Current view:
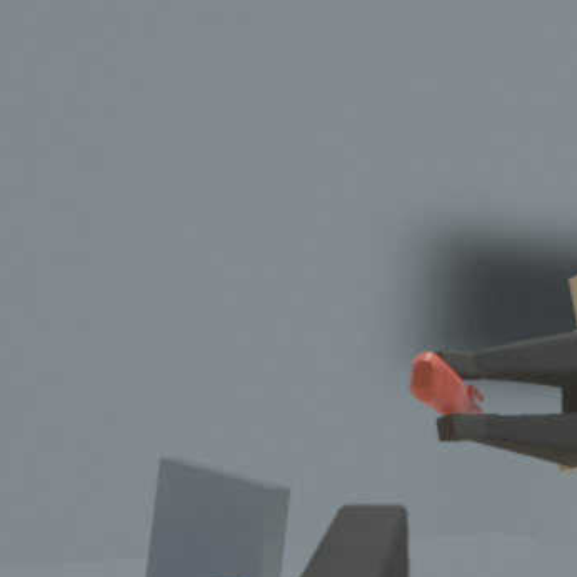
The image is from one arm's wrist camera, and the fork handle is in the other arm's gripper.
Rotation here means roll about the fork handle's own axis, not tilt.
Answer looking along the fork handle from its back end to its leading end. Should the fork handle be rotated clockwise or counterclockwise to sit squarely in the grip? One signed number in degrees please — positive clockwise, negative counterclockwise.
16
